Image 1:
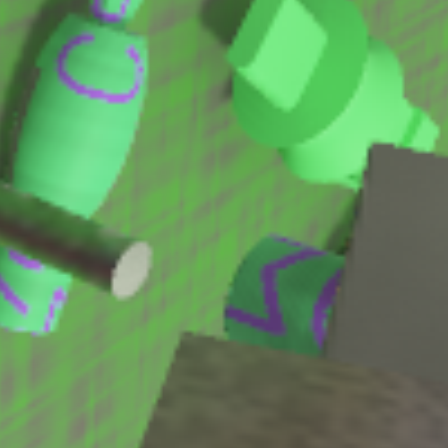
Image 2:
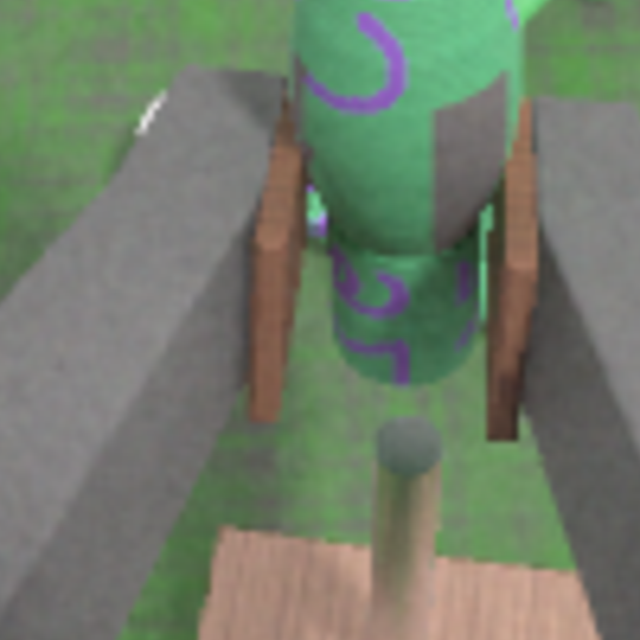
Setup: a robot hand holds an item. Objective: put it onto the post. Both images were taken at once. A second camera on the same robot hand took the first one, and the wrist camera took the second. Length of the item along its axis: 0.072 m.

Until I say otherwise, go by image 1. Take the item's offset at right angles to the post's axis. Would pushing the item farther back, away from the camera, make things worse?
Yes
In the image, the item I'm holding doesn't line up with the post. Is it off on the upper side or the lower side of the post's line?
upper
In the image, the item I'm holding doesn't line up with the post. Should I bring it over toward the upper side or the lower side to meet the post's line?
lower
